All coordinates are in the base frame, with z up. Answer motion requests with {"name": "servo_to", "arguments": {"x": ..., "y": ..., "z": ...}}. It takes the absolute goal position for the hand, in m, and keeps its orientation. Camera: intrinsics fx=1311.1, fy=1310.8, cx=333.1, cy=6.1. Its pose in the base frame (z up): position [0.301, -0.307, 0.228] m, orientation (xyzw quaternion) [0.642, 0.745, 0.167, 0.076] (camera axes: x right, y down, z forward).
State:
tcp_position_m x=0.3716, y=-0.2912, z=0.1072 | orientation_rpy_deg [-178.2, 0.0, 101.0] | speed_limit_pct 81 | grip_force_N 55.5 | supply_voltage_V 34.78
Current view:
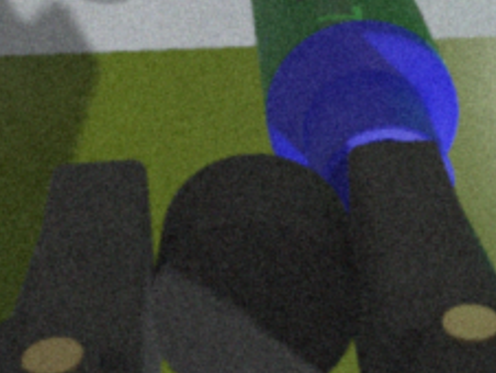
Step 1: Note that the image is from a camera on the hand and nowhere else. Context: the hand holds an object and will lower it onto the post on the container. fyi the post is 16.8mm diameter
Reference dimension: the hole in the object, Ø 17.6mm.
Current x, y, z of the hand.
x=0.3716, y=-0.2912, z=0.1072
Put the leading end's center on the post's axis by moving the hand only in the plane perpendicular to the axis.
{"name": "servo_to", "arguments": {"x": 0.3698, "y": -0.2758, "z": 0.1072}}
